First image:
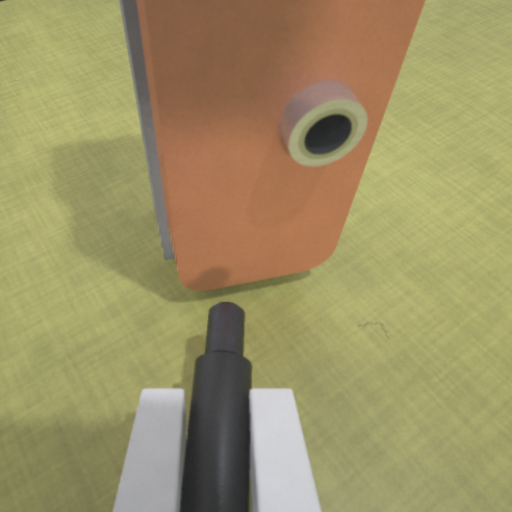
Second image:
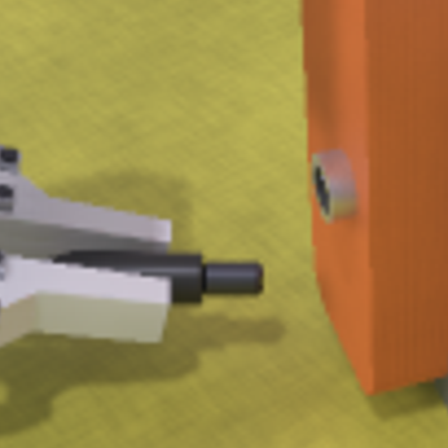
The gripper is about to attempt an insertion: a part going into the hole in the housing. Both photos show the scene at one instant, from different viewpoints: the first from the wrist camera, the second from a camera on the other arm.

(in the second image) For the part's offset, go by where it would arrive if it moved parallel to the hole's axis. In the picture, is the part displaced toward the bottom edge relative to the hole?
Yes

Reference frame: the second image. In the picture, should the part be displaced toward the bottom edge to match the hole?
No

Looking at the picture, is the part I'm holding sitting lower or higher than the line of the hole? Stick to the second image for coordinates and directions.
lower

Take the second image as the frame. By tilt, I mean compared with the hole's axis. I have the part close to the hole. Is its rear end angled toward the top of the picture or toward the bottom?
Top

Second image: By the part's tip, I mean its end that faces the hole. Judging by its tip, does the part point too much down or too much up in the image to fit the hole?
down

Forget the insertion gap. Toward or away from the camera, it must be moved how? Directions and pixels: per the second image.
Toward the camera

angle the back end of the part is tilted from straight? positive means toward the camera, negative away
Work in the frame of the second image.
-11.2°

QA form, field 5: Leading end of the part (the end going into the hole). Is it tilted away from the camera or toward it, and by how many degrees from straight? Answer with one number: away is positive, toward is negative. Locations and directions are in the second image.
-11.2°
